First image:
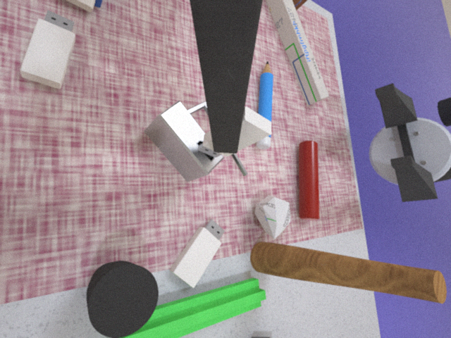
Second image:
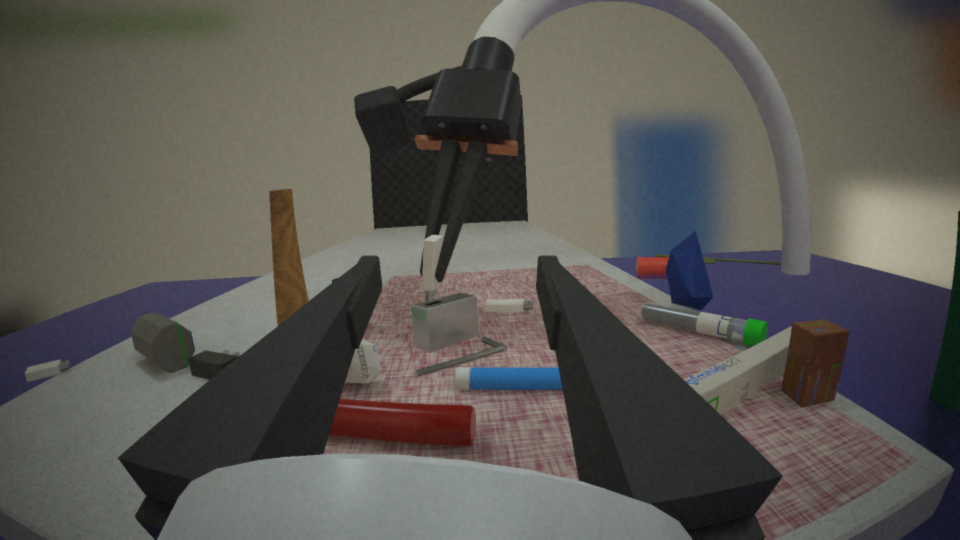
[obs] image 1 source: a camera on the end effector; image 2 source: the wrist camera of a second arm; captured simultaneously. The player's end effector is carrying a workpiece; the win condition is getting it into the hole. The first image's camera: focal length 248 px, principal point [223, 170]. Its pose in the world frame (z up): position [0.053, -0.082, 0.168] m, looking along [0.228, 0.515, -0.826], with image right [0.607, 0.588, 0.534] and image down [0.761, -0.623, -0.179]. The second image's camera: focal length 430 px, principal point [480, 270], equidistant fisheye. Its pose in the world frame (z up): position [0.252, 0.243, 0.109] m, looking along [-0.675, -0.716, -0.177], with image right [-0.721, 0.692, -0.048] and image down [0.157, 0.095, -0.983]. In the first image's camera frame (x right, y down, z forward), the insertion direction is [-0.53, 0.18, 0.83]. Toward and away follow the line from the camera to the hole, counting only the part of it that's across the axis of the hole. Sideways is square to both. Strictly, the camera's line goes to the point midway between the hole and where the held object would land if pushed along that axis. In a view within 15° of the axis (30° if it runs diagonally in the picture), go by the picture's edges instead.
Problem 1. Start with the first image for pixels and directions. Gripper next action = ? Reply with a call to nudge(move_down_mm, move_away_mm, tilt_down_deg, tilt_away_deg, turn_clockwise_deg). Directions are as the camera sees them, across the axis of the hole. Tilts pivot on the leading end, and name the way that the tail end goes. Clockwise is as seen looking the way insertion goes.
nudge(-0.7, 2.0, 2, -9, 34)

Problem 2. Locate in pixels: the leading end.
[207, 150]

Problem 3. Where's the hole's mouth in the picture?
[206, 150]

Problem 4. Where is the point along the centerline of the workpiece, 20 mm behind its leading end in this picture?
[227, 139]

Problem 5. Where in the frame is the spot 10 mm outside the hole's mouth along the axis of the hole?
[214, 146]

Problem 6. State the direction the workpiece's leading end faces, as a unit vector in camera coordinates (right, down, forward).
[-0.63, 0.28, 0.73]

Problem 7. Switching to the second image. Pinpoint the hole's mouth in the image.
[433, 303]

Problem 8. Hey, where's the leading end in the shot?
[431, 298]

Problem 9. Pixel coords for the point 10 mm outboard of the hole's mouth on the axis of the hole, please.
[432, 289]

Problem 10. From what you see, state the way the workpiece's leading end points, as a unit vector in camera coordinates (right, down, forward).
[-0.07, 0.95, 0.30]

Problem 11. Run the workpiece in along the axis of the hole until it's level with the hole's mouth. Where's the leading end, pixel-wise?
[431, 302]

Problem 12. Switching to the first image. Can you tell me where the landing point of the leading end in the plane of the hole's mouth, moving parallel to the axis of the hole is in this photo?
[204, 152]

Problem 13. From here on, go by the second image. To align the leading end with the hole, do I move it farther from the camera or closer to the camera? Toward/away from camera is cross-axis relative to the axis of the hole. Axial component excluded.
closer

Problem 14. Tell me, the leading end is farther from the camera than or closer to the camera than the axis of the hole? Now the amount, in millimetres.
2 mm farther
